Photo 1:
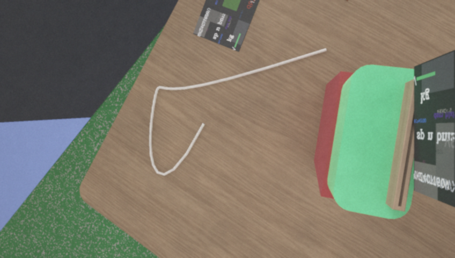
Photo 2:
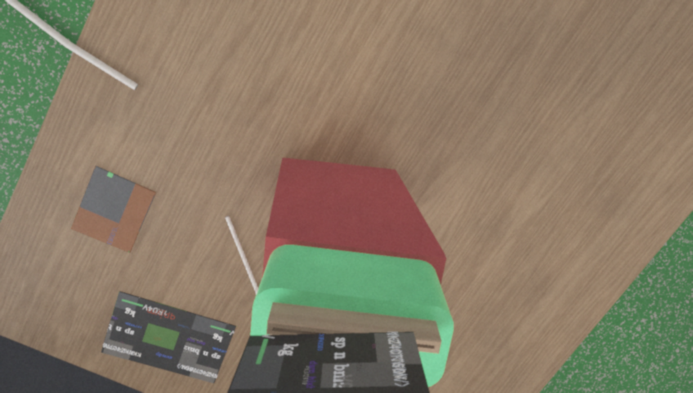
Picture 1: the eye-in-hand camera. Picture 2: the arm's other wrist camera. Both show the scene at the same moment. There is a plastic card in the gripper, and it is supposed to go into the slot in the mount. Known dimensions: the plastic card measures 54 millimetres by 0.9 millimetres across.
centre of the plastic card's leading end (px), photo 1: [414, 128]
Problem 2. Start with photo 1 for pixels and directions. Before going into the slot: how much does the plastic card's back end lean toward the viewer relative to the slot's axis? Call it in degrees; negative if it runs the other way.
-6.3
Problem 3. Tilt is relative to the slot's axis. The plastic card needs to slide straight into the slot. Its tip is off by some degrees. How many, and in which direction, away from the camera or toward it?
6.3 degrees, toward the camera.
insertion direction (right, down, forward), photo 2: [0.01, -0.32, 0.95]
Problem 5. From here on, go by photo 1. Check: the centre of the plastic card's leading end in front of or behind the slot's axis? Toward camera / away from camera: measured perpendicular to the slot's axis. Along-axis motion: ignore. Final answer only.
behind
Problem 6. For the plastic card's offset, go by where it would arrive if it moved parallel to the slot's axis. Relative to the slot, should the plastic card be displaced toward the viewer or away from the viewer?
Toward the viewer
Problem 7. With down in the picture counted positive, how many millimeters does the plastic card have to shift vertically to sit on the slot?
7 mm
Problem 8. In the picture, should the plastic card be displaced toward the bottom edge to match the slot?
Yes
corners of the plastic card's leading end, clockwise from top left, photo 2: [254, 334], [409, 331], [409, 333], [254, 337]
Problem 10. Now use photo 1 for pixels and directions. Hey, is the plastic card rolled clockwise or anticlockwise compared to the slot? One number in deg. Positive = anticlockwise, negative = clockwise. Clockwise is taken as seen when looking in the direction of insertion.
8.7
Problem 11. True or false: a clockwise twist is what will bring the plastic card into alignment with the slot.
True
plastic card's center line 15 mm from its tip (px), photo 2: [330, 358]
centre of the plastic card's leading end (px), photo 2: [331, 334]
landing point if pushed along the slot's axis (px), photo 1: [414, 128]
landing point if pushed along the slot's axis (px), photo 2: [331, 333]
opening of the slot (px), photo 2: [354, 338]
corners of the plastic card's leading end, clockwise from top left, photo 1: [413, 69], [415, 69], [415, 187], [413, 187]
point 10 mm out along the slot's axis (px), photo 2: [354, 357]
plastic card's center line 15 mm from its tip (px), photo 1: [432, 128]
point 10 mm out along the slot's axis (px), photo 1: [417, 146]
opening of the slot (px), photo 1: [409, 145]
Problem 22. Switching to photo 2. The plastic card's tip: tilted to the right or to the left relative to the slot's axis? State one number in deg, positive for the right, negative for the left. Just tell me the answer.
-0.1
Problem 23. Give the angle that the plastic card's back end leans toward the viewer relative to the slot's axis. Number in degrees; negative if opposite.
6.3
